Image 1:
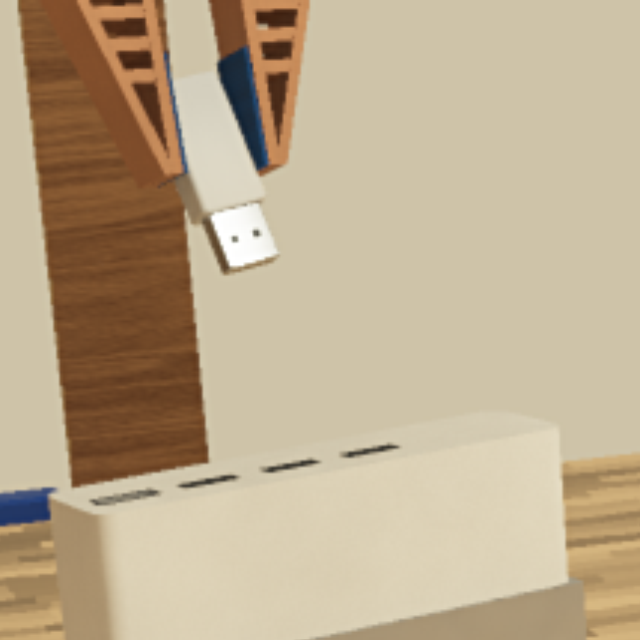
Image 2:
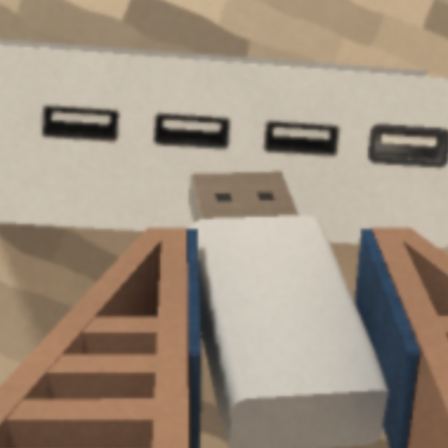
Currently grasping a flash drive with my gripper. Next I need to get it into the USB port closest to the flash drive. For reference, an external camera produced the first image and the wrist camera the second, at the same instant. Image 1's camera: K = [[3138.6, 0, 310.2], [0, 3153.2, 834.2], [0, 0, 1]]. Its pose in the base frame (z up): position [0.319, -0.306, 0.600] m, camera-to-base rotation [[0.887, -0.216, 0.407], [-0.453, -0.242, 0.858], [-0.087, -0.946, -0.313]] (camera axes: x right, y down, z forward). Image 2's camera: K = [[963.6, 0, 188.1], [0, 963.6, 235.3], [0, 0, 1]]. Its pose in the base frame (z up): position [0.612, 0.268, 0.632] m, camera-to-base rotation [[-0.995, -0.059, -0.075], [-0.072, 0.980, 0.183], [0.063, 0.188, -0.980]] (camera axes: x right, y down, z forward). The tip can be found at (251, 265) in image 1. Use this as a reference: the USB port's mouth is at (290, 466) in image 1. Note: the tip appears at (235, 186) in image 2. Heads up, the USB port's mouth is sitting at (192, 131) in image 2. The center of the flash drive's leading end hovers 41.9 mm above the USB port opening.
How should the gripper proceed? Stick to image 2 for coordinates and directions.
Swing the flash drive's tail end 4.7 deg left and 26.1 deg toward the top of the picture, pivoting on its tip. Twist it 3.6 deg clockwise, as seen from its tail end. Shift the flash drive 2.8 mm left and 3.7 mm toward the top of the picture. Then guide it straight in.
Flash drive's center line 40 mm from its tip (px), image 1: (179, 87)
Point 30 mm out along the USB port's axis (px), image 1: (277, 323)
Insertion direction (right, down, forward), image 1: [0.09, 0.95, 0.31]
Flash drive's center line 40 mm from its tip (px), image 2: (307, 418)
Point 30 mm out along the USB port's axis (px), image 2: (206, 148)
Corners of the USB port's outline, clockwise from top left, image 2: (156, 114), (229, 119), (227, 148), (154, 143)
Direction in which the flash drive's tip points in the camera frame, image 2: [-0.14, -0.60, 0.79]
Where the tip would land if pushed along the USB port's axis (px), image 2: (208, 152)
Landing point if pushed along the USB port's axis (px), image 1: (270, 466)
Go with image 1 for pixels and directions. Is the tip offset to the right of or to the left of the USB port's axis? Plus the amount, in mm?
Left, 4.2 mm
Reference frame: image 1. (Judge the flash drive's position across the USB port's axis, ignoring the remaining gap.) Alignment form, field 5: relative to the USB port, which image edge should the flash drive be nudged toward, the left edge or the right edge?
Right edge
